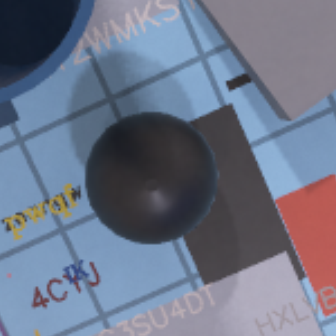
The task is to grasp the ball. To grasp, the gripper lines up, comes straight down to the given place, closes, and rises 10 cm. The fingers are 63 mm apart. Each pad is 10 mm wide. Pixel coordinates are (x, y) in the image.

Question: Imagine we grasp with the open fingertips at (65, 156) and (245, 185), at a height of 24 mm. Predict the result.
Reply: It's held firmly, and lifts cleanly.
